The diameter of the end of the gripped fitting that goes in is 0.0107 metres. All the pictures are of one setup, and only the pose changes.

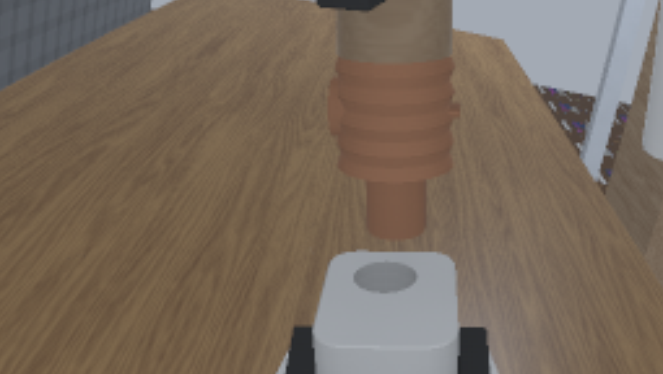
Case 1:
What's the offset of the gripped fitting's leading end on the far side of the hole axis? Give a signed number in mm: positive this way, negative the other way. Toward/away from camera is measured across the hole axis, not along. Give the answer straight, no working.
-3.1

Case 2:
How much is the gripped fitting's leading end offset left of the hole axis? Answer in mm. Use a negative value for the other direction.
-2.3

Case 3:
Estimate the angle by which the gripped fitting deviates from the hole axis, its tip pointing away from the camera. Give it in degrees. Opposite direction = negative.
-3.7

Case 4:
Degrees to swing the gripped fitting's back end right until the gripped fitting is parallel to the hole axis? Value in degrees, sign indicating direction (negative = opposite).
-0.4

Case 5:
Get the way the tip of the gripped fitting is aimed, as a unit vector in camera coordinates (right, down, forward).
[0.00, 0.97, 0.22]

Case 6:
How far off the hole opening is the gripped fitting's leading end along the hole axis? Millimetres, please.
11.7 mm

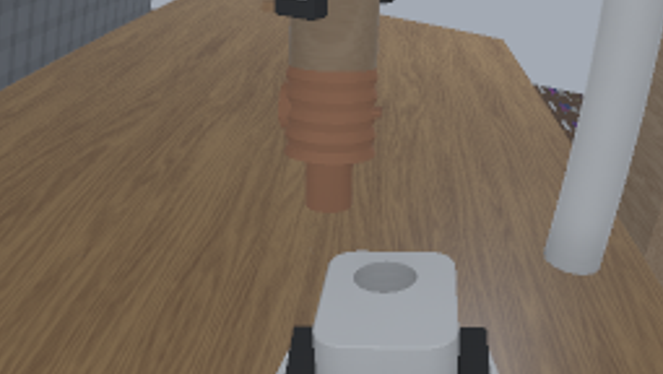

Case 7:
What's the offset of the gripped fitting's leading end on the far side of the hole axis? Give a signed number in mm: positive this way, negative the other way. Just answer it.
32.4

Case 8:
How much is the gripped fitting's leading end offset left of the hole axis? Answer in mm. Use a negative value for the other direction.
11.1

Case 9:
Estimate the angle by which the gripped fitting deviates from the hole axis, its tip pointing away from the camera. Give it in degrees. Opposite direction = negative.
-6.2

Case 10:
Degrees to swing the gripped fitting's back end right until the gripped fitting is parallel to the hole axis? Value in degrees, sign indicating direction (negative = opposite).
-4.0

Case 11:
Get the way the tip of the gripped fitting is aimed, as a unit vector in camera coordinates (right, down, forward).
[-0.06, 0.98, 0.18]

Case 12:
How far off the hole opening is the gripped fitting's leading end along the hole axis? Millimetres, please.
0.8 mm

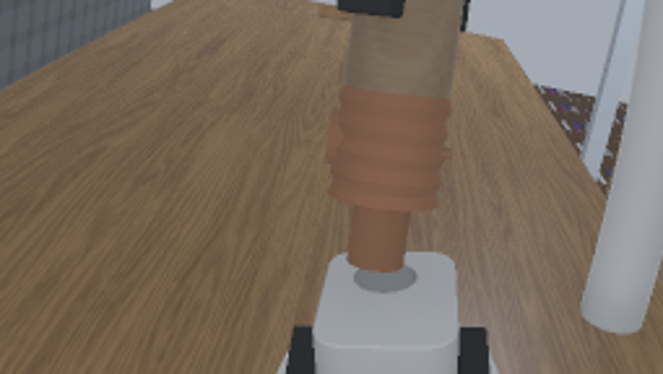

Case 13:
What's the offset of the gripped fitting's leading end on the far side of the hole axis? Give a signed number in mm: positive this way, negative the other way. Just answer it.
-3.1

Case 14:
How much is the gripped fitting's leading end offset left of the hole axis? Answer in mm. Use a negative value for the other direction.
1.9

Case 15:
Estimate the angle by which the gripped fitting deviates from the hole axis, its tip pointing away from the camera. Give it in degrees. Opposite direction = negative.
-13.1

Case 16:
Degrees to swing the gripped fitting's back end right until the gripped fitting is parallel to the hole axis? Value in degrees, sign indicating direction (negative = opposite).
-8.7

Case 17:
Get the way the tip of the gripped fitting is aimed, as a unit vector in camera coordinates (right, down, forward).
[-0.13, 0.99, 0.05]

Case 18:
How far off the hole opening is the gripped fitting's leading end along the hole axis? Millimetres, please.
4.6 mm
